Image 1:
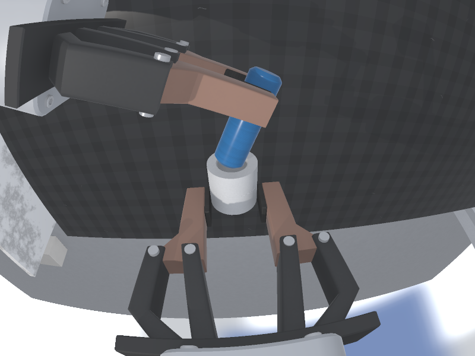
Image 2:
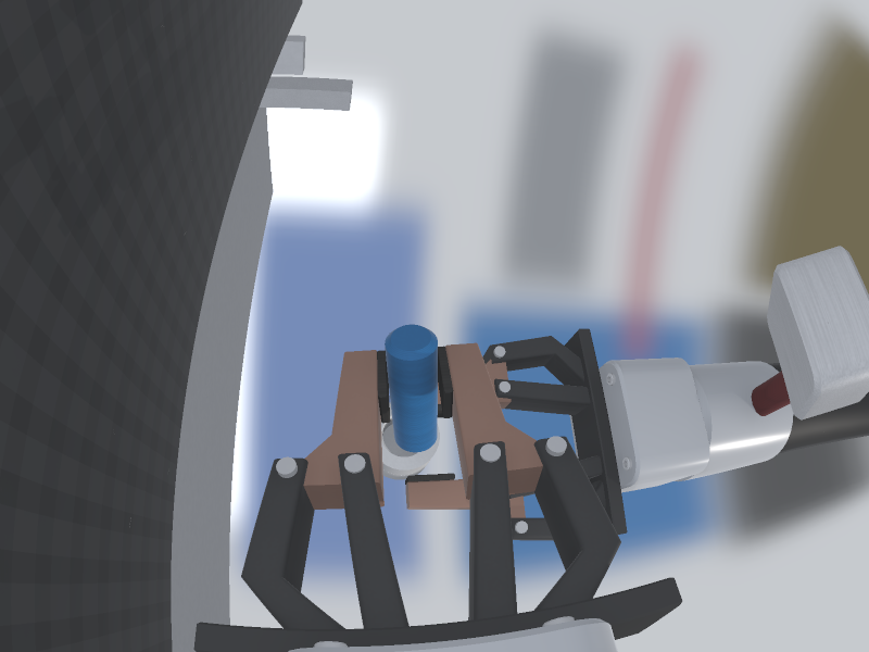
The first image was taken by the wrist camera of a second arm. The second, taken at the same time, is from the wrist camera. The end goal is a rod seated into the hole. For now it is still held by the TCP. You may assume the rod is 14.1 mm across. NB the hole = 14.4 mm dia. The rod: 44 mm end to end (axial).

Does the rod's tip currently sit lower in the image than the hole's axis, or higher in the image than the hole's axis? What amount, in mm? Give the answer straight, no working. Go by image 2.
Lower, 1.8 mm
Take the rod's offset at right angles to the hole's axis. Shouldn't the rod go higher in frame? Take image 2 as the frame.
Yes
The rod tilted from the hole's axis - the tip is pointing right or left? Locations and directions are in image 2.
Right
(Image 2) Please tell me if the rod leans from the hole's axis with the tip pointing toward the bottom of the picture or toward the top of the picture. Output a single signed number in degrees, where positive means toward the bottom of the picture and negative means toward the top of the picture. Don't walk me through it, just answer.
23.4
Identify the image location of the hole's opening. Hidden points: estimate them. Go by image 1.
(232, 162)
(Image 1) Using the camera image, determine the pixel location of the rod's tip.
(227, 161)
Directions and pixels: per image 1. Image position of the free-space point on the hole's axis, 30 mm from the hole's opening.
(229, 103)
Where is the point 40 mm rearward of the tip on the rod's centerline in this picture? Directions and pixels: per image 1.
(263, 80)
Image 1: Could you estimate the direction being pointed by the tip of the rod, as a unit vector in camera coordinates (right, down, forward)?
[-0.37, 0.79, 0.49]
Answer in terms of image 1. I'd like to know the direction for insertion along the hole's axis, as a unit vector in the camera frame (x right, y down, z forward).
[0.03, 0.76, 0.65]
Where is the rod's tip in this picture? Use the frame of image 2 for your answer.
(415, 437)
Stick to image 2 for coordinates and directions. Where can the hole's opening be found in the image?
(403, 434)
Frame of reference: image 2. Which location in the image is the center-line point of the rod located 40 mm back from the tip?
(411, 348)
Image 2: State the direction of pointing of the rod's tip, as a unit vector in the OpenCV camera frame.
[0.00, 0.77, 0.64]
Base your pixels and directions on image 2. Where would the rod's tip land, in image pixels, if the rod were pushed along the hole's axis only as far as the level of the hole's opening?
(414, 440)
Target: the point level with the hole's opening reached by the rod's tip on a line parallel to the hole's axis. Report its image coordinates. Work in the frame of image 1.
(228, 167)
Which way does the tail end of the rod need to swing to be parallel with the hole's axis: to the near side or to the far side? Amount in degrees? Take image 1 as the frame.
Near side, 6.7°
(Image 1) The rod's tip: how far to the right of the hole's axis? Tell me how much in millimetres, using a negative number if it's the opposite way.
-1.9
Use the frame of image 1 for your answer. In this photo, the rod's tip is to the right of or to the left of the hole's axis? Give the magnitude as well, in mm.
Left, 1.9 mm
